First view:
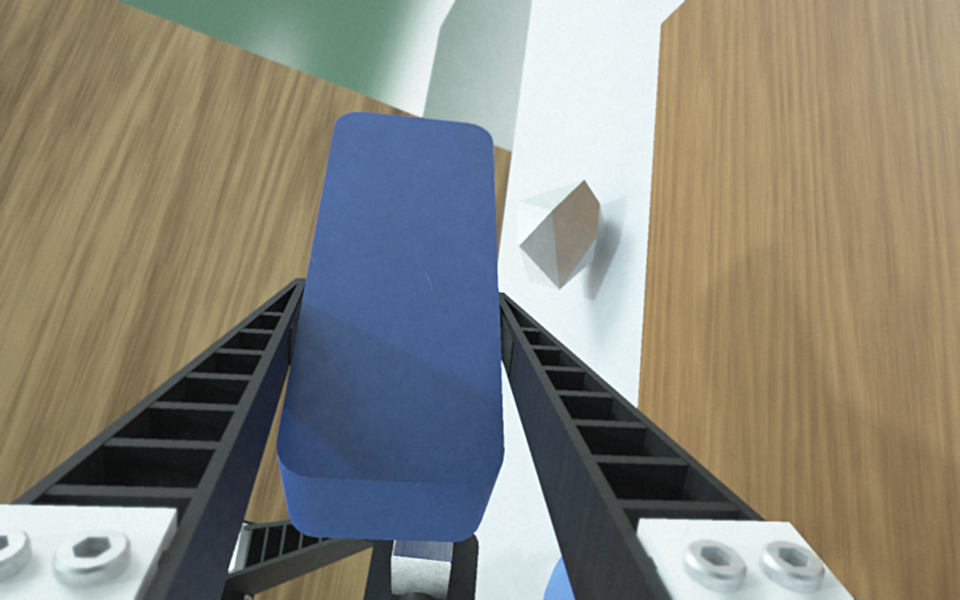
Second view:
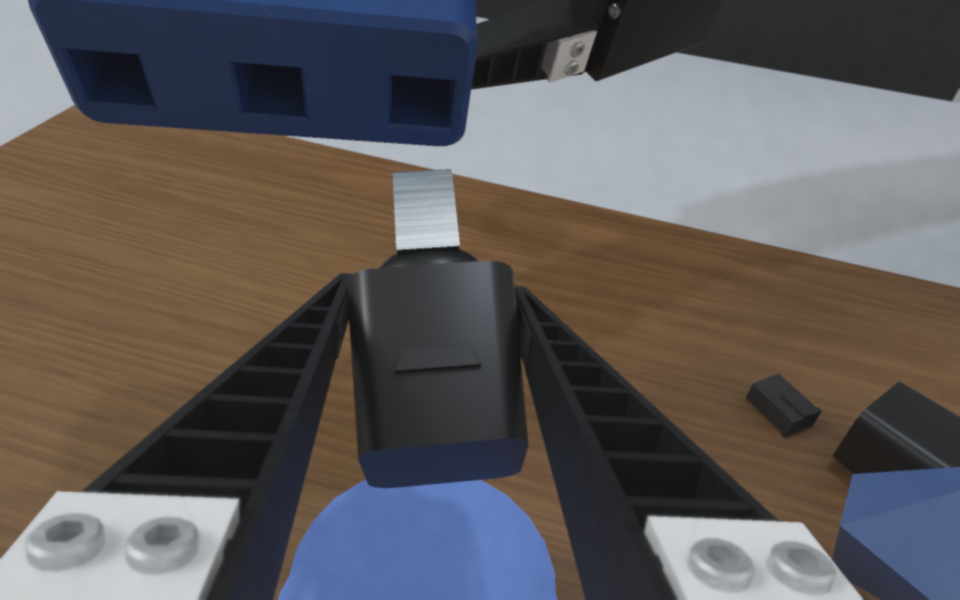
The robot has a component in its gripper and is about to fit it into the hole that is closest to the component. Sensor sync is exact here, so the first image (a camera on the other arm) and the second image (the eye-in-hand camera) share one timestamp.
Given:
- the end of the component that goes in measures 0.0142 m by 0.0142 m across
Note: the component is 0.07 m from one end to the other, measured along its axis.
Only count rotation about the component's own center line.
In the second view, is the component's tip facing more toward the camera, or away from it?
away

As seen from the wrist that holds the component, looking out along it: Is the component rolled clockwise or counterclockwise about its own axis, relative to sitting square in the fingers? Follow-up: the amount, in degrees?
counterclockwise, 5 deg

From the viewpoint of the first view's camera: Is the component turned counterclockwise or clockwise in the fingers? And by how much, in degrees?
clockwise, 5 deg
